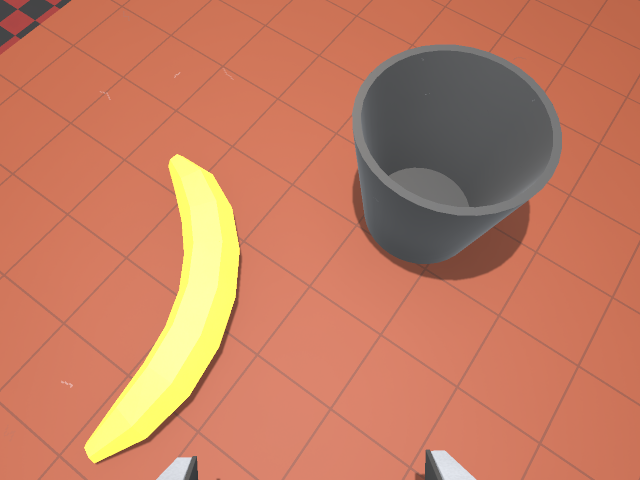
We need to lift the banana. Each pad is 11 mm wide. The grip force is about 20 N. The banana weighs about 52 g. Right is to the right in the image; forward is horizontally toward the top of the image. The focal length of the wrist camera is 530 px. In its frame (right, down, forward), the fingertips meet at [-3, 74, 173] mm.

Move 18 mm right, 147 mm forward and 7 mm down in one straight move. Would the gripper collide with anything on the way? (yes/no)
yes

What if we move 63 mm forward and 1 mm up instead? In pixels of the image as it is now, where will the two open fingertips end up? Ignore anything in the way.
[213, 287] and [411, 284]

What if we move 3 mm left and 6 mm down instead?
[193, 471] and [413, 465]

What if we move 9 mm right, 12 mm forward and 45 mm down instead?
[243, 441] and [422, 436]

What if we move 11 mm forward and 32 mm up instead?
[180, 423] and [444, 416]

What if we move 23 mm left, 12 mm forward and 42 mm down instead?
[164, 442] and [346, 437]

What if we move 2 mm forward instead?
[197, 464] and [423, 457]
